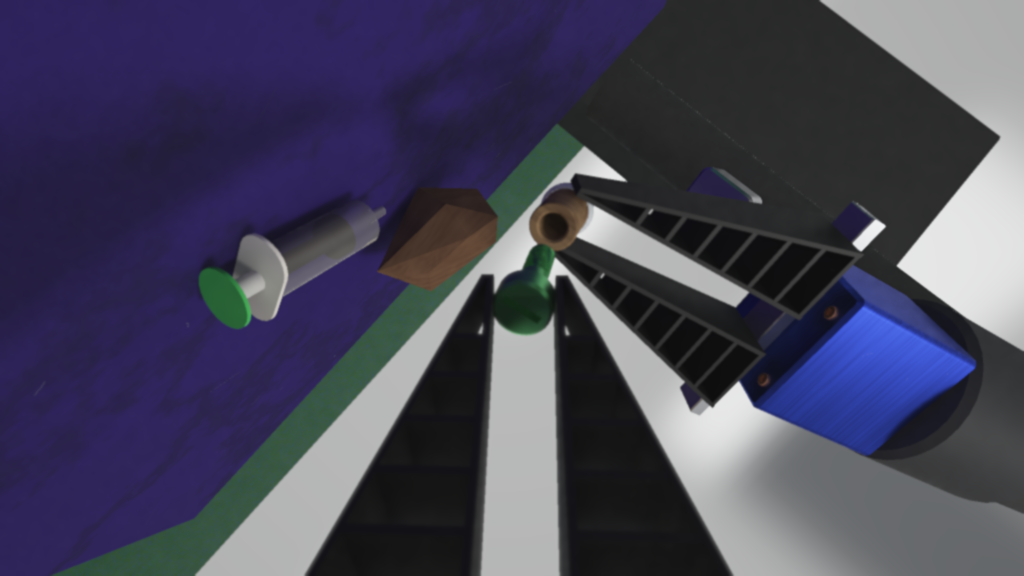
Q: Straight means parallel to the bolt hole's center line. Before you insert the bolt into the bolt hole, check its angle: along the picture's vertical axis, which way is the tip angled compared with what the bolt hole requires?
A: Up

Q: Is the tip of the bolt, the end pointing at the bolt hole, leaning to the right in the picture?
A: No

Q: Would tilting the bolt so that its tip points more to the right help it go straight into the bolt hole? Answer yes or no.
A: yes

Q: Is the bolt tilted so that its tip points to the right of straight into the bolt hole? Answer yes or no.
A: no

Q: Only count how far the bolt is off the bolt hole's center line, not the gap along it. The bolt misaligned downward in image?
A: Yes

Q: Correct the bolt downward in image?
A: No

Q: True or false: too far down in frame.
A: True
